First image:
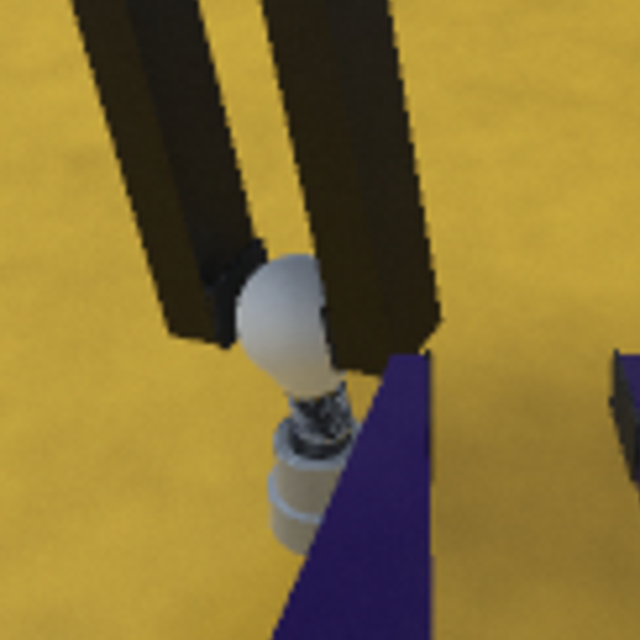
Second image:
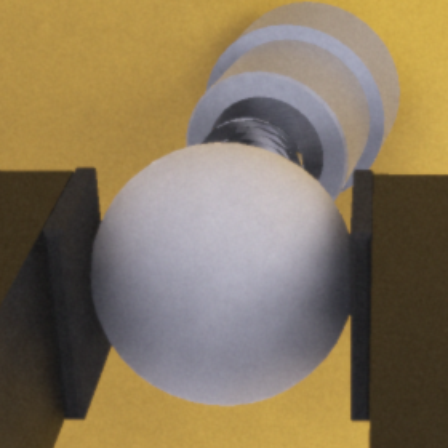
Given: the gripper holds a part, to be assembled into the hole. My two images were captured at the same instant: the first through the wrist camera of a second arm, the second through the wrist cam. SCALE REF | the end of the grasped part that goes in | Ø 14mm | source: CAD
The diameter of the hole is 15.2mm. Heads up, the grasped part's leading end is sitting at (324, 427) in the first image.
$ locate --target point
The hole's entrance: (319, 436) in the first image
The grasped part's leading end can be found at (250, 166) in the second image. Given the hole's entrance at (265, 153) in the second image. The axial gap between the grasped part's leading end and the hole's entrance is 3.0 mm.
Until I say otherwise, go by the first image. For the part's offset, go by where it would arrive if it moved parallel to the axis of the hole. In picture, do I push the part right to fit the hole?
No
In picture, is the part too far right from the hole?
Yes
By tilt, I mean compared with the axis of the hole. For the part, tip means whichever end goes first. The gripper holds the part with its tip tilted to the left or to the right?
The tip is tilted to the right.
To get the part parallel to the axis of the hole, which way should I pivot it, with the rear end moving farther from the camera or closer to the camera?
Closer
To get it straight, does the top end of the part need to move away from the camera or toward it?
Toward
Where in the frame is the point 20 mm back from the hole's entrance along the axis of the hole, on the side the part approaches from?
(316, 372)
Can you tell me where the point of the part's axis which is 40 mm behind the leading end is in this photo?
(291, 283)
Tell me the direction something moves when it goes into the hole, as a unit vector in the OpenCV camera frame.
[-0.01, 0.81, 0.59]
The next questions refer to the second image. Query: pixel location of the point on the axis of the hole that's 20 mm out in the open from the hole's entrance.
(221, 214)
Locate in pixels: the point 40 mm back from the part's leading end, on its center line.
(215, 314)
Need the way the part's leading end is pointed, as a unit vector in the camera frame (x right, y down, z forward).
[-0.02, -0.47, 0.88]
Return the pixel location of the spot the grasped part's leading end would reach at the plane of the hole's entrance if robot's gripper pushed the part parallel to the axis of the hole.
(256, 158)
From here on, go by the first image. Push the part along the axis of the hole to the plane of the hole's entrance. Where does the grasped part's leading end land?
(325, 436)
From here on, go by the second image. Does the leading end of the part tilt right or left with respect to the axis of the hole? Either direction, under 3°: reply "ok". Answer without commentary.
Left
